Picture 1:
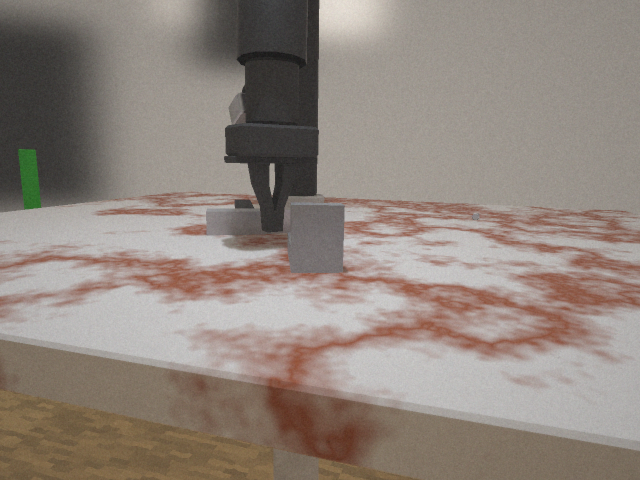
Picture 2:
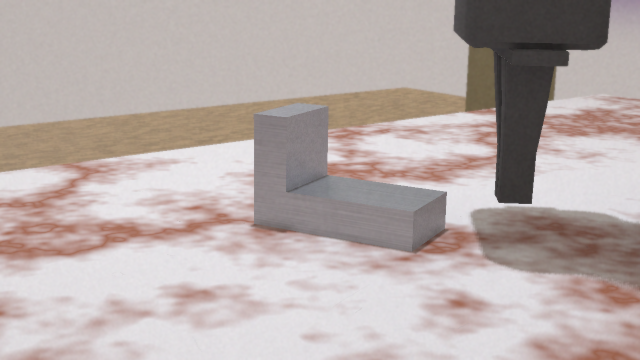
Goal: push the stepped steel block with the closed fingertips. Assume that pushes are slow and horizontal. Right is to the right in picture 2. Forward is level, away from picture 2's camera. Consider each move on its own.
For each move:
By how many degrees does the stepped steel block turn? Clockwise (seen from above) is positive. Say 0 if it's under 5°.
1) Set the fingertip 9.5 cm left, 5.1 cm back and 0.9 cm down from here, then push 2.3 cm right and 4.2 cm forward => -25
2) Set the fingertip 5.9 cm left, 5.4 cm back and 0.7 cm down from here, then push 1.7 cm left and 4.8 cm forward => -24
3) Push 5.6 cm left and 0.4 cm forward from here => 0
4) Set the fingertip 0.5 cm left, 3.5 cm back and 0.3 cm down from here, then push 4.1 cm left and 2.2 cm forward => 0
